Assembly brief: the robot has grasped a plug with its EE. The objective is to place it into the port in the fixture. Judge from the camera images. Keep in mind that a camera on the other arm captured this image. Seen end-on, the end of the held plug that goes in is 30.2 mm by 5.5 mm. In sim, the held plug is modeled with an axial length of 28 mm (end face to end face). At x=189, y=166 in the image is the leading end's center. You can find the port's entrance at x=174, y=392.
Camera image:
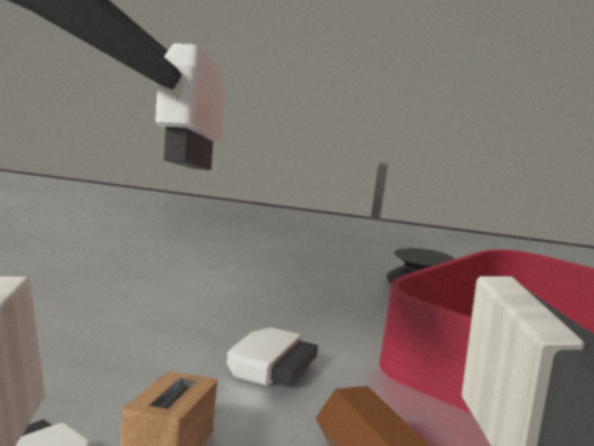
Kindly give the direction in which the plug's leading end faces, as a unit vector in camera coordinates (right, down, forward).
[-0.08, 0.98, 0.20]
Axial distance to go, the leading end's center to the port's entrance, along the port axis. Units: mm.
66 mm
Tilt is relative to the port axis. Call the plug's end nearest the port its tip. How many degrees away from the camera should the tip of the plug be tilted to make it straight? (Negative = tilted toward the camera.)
3.0°
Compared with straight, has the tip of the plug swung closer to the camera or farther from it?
closer
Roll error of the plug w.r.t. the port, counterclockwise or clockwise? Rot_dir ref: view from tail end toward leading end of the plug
Counterclockwise
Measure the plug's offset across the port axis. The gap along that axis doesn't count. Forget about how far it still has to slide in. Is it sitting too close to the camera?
Yes
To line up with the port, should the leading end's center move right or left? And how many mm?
1 mm right
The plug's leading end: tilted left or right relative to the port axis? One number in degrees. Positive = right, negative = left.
1.3
